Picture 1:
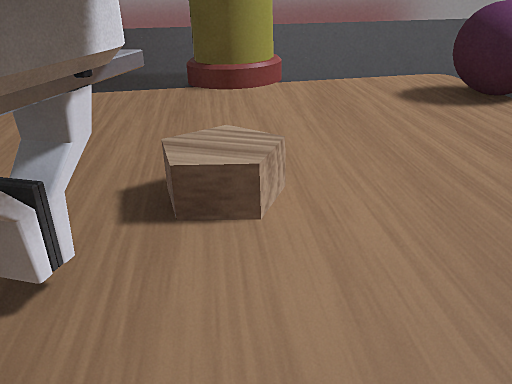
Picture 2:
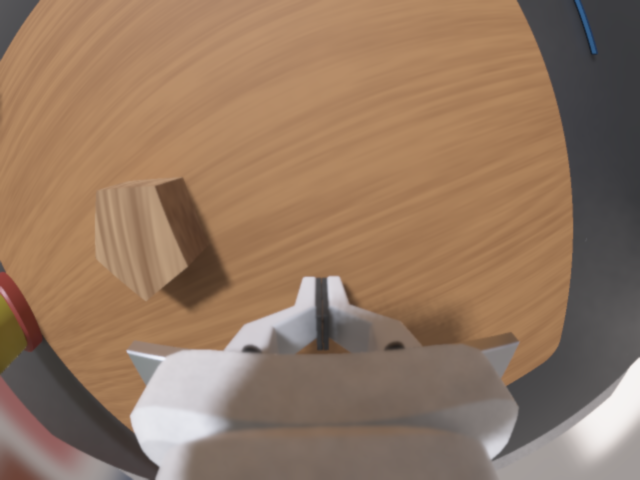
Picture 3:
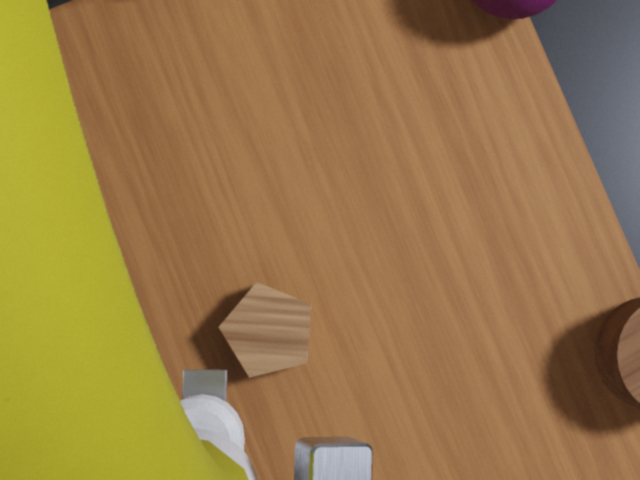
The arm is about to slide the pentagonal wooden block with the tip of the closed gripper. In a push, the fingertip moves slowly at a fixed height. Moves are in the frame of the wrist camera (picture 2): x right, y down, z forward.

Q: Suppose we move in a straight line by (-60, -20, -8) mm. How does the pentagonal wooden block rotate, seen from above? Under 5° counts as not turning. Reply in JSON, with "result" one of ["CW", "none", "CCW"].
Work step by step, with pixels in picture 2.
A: The push goes from (321, 293) to (186, 247).
In picture 2, it goes mostly left.
The center of mass is at (146, 233).
The push's line passes through the center of mass.
Pushing left, through the center of mass, slides it with almost no turn.
Answer: {"result": "none"}
